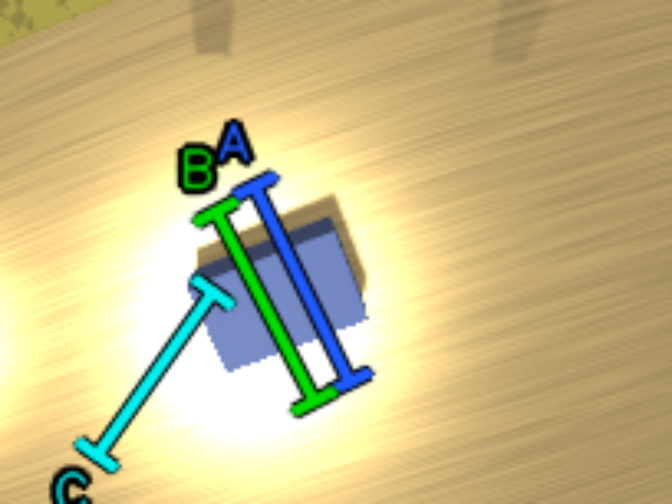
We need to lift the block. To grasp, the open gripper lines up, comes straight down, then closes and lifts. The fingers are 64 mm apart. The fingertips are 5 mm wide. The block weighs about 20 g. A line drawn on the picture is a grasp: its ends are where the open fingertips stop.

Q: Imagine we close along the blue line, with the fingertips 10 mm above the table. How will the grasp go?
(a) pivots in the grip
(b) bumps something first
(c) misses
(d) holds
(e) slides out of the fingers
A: d
